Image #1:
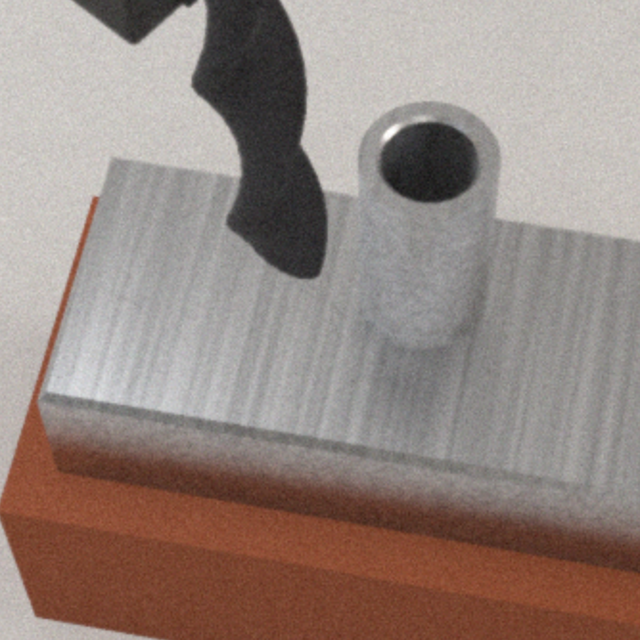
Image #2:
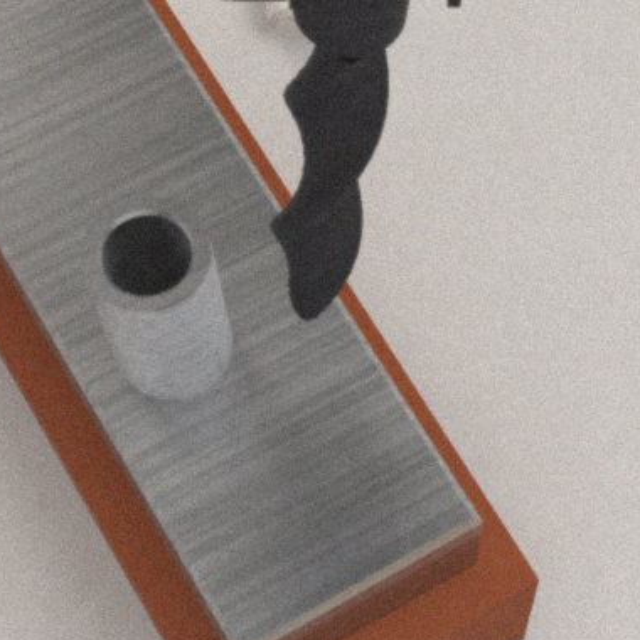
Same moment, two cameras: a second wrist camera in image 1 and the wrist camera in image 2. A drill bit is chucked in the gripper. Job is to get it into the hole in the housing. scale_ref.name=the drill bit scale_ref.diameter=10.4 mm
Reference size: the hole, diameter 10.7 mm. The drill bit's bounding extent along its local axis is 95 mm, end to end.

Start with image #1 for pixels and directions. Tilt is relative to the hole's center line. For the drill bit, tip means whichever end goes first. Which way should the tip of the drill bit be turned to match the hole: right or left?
Left
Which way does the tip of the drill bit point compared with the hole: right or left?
Right
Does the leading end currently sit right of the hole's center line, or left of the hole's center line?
Left
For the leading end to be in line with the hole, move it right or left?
Right
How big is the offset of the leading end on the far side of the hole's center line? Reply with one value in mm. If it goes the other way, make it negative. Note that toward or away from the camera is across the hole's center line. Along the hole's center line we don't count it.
-11.7
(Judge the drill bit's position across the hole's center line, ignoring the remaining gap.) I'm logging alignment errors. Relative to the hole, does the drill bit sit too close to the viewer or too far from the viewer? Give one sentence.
It sits too close to the viewer.
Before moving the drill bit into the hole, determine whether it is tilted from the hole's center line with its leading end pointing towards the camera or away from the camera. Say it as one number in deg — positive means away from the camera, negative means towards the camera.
6.3
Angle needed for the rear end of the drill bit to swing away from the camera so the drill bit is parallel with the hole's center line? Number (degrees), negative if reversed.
6.3
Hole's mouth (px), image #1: (429, 158)
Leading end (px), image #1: (282, 247)
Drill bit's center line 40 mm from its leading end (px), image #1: (239, 33)
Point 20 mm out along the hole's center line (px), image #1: (435, 37)
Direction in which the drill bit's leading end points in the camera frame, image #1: [0.07, 0.34, 0.94]
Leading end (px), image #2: (307, 281)
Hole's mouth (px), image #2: (146, 253)
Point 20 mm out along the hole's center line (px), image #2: (121, 168)
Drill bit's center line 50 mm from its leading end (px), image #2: (346, 30)
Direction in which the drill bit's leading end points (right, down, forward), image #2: [-0.17, 0.36, 0.92]
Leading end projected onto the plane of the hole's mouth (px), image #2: (308, 283)
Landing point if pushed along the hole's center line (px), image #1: (282, 250)
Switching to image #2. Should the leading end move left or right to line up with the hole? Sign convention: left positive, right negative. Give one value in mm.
17.9
